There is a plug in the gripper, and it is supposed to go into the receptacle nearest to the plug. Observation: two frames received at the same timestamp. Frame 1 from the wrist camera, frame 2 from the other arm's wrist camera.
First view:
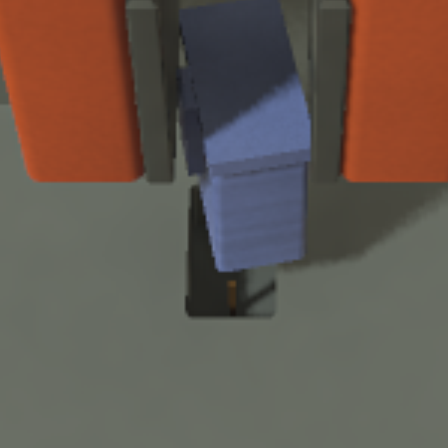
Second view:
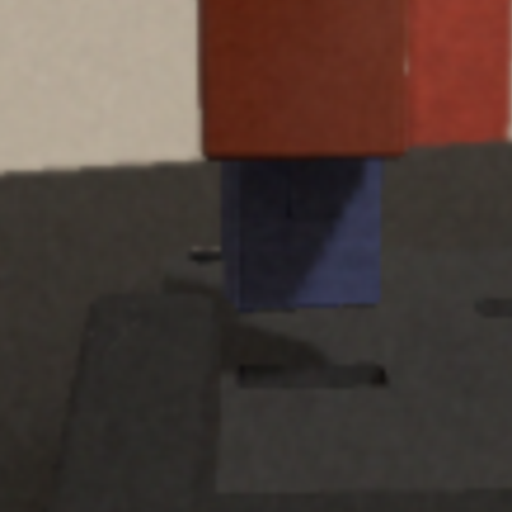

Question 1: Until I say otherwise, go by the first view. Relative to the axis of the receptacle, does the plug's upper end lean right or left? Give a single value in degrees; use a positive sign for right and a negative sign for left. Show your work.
Bottom at [247, 199]
20 mm back along its center line: [245, 77]
If it were straight, that would be at [245, 77]
The difference has a component of 0.0 px left
At about 11.7 px/mm, that's 0.0 / 11.7 = 0.0 mm
Its upper end leans asin(0.0 / 20) = 0° that way
Final answer: 0
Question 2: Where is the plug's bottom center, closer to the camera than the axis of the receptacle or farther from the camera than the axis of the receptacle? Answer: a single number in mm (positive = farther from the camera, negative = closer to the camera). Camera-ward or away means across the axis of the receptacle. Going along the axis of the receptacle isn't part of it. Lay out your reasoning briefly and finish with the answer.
The first view: bottom at [247, 199], receptacle at [232, 249]
The second view: bottom at [300, 299], receptacle at [312, 375]
Let g be the gap along the axis, d the offset away from the first view's camera, and s the offset to the right in the first view
s ≈ 1.7 mm
In the first view it looks 4.7 mm out along the axis: 0.49 g + 0.87 d - 0.01 s = 4.7
In the second view it looks 7.8 mm out along the axis: 0.96 g - 0.02 d + 0.27 s = 7.8
Solving: g = 7.7 mm, d = 1.1 mm
Final answer: 1.1
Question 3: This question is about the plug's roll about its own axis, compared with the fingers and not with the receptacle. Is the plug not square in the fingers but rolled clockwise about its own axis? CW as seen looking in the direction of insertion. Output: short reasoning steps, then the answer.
Across its bottom, its midline runs from [203, 207] to [291, 192]
Square in the fingers, that would run from [203, 199] to [291, 199]
So it's rolled about 11° counterclockwise
Final answer: No
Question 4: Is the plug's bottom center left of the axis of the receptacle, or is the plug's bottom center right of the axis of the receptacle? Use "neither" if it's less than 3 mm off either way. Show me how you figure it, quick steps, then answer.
Bottom at [247, 199], receptacle at [232, 249]
Gap along the axis ≈ 7.6 mm
Pushed straight in, it lands at [248, 239]
Its miss has a component of 16.7 px right
Scale that way ≈ 10.04 px/mm
Offset = 16.7 / 10.04 = 1.7 mm
Final answer: neither
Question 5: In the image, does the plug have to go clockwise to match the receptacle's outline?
Yes.
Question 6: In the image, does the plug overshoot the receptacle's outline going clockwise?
No.
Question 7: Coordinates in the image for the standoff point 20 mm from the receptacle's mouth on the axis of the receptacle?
[227, 137]
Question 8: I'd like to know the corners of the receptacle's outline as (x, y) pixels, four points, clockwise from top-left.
[189, 183], [276, 183], [276, 318], [185, 318]
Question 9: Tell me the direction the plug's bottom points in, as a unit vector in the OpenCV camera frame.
[0.00, 0.58, 0.82]
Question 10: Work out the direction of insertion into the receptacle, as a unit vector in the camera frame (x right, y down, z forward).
[0.00, 0.58, 0.82]
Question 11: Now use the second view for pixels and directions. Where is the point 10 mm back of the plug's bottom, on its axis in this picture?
[300, 202]
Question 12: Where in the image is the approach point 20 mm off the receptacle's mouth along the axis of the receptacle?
[311, 180]
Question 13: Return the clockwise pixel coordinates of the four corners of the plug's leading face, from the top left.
[221, 294], [359, 287], [382, 305], [236, 313]
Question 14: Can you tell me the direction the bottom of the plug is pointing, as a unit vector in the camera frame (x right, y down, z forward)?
[0.00, 0.96, 0.29]
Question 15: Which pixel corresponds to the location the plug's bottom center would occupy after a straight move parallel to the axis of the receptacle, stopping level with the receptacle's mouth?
[300, 371]
